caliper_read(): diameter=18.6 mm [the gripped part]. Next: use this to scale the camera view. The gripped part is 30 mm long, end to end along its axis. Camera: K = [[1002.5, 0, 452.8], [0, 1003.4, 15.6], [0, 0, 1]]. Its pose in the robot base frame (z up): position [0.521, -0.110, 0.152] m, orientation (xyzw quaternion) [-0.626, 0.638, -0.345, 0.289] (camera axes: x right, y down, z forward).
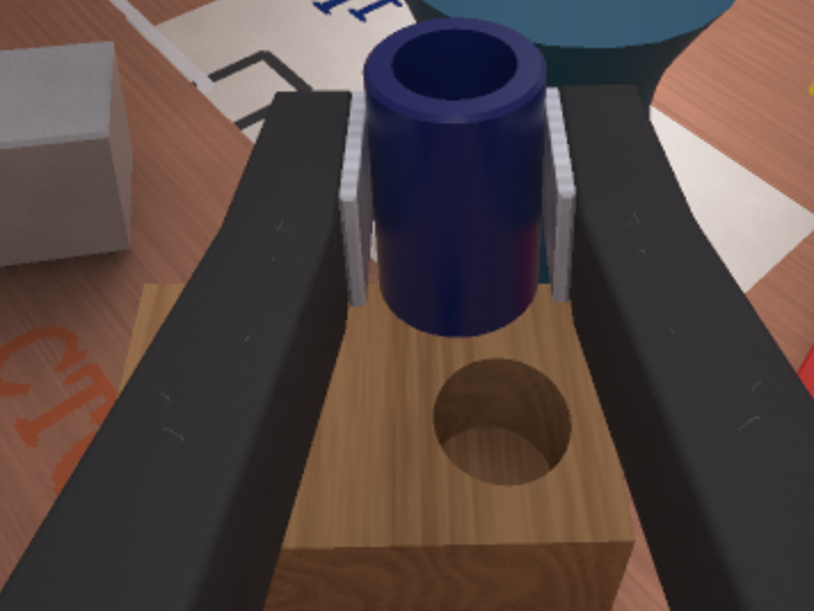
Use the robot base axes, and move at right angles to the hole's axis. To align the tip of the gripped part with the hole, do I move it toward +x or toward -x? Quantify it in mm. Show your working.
Move to the right ≈ 8.0 mm, along [-0.19, -0.98, 0.00]
Move away from the viewer ≈ 6.4 mm, along [0.98, -0.19, 0.00]
x: 8.0 × -0.19 + 6.4 × 0.98 = 4.8 mm
So: +x, 4.8 mm
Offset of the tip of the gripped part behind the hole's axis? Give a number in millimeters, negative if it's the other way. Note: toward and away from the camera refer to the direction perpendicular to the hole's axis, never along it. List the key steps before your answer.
Tip at (458, 274), hole at (502, 418)
Gap along the axis ≈ 37.9 mm
Pushed straight in, it lands at (440, 450)
Its miss has a component of 42.0 px toward the viewer
Scale that way ≈ 6.57 px/mm
Offset = 42.0 / 6.57 = 6.4 mm
So: -6.4
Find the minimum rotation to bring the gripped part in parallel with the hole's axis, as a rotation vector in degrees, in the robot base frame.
[4, -5, 0]
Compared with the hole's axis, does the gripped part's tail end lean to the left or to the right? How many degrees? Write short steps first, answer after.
Tip at (458, 274)
20 mm back along its center line: (456, 138)
If it were straight, that would be at (471, 150)
The difference has a component of 17.4 px to the left
At about 9.5 px/mm, that's 17.4 / 9.5 = 1.8 mm
Its tail end leans asin(1.8 / 20) = 5° that way, so its tip points to the right
So: Left, 5°
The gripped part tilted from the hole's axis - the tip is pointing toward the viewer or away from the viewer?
Toward
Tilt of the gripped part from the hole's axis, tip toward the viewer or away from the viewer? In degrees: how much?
Toward, 5°
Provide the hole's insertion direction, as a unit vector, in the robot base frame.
[0.00, 0.00, -1.00]
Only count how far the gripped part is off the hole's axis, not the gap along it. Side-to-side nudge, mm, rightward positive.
8.0 mm
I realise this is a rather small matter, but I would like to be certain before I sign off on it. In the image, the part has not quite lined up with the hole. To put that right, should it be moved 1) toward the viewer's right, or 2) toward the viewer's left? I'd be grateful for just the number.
1
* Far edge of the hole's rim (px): (508, 359)
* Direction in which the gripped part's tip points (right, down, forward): [0.02, 0.85, 0.52]
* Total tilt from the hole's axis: 7°
